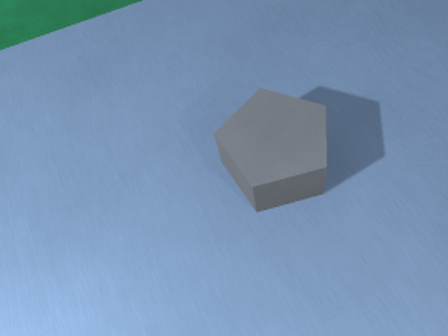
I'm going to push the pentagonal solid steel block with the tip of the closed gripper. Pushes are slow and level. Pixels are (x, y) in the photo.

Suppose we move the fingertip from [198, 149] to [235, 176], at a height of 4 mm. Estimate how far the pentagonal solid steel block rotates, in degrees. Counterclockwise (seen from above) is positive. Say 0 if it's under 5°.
30
